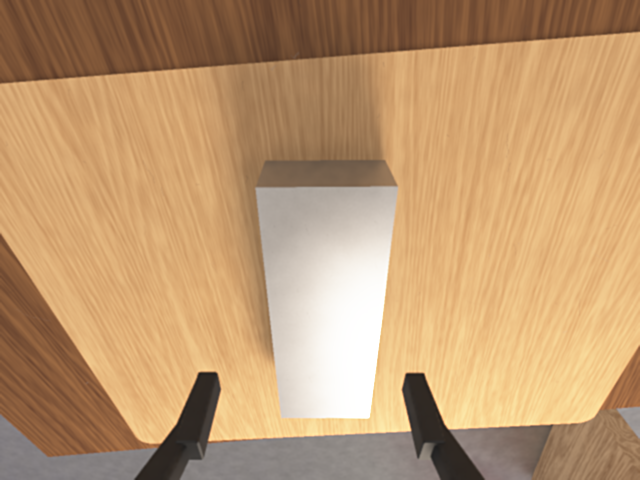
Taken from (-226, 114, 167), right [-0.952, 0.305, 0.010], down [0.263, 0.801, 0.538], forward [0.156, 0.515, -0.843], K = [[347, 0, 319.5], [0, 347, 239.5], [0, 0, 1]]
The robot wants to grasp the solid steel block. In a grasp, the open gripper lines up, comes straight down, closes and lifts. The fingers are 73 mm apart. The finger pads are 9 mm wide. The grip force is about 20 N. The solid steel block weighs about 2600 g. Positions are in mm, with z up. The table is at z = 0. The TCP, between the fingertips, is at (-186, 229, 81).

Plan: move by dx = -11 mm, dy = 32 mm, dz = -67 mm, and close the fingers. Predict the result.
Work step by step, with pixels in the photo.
Open fingertips: (287, 310) and (407, 311)
Their height above the table: 13 mm
Way in: a finger hits the solid steel block at (284, 341).
Answer: A finger hits the solid steel block on the way in.

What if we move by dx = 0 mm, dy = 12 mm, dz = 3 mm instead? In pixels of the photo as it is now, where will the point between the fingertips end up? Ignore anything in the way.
(321, 404)

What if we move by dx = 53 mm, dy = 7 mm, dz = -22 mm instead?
(213, 371)
